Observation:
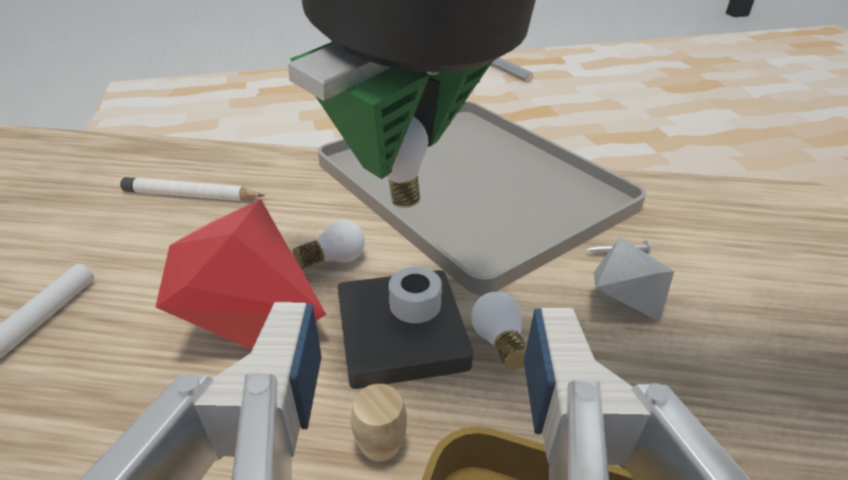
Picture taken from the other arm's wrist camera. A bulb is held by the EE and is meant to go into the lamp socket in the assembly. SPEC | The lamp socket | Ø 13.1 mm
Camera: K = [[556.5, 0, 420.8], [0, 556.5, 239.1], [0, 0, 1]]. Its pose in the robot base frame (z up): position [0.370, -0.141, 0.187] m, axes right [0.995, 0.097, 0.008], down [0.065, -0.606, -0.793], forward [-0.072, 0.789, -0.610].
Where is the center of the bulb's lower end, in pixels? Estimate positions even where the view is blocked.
(406, 200)

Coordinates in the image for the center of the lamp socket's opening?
(415, 283)

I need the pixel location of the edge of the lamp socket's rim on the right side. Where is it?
(430, 283)

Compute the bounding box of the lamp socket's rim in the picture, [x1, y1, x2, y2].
[400, 273, 430, 293]

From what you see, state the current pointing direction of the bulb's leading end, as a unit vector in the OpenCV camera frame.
[0.10, 0.80, 0.59]

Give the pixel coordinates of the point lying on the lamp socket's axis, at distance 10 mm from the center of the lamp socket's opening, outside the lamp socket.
(415, 265)

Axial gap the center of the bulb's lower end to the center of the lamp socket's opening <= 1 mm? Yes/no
No

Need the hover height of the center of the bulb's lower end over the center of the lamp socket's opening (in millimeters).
41.4 mm

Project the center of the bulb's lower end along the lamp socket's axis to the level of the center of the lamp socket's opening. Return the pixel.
(407, 278)

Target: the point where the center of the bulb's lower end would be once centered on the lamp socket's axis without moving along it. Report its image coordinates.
(415, 205)

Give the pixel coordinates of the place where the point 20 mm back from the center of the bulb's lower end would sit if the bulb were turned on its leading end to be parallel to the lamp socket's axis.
(405, 156)

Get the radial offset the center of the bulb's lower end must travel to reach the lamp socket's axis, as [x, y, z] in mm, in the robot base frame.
[4.0, -3.0, 0.0]

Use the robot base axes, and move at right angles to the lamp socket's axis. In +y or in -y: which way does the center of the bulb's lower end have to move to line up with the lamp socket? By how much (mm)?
-y, 3.0 mm

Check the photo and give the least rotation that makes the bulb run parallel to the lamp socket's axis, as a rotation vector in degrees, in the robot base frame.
[1, 6, 0]

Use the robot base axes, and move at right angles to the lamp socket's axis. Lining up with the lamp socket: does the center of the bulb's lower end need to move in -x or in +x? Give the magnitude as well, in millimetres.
+x, 4.0 mm

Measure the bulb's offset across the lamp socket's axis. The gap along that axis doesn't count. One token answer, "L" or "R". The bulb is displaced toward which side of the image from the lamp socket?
L

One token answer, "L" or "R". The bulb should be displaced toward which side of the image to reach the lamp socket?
R

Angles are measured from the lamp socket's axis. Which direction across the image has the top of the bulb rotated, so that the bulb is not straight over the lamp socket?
Left

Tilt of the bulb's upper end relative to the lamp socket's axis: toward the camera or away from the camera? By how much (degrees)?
Away, 1.4°

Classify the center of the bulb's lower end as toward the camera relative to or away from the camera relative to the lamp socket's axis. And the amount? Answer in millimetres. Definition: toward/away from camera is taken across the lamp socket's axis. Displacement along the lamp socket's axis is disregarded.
Away, 3.4 mm
